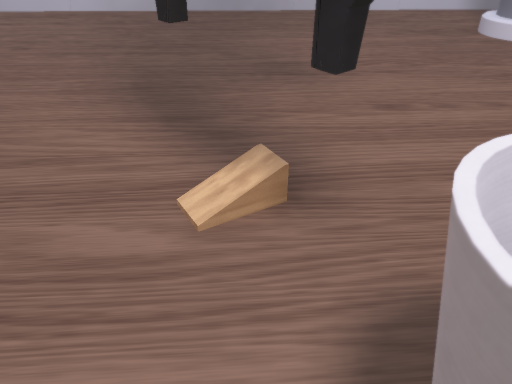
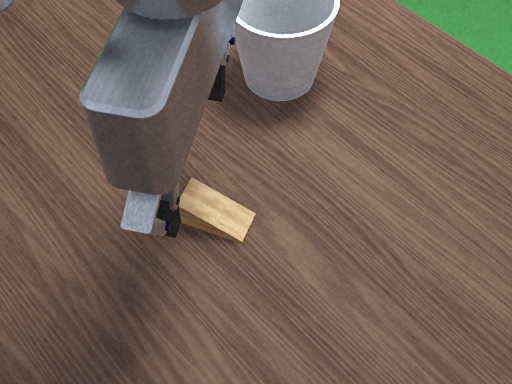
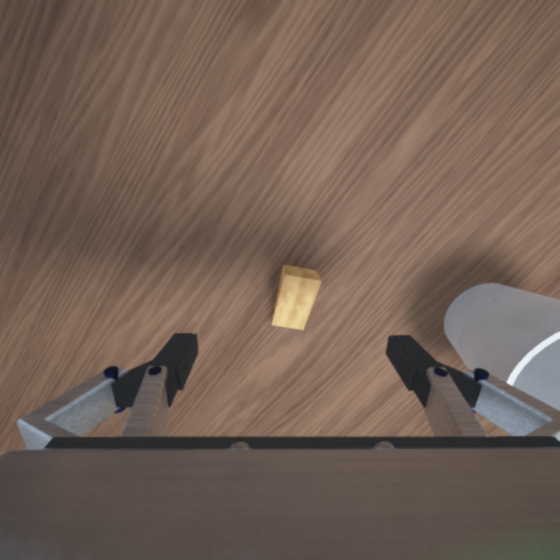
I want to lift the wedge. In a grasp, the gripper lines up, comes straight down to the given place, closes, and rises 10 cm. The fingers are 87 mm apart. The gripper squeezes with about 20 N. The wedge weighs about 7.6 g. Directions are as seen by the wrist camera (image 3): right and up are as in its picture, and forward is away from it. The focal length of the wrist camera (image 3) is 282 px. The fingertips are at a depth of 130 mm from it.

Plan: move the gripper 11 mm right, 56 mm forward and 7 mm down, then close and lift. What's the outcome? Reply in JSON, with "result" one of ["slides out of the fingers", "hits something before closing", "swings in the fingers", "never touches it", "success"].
{"result": "never touches it"}

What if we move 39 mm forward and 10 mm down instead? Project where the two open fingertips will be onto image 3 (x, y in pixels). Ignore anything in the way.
[217, 344] and [362, 345]

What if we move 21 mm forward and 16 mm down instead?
[209, 364] and [371, 365]

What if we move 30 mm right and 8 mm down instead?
[264, 360] and [451, 361]

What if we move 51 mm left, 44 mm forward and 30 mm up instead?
[135, 277] and [277, 279]

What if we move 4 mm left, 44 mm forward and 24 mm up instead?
[212, 286] and [352, 288]

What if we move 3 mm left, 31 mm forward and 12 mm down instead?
[208, 352] and [360, 353]
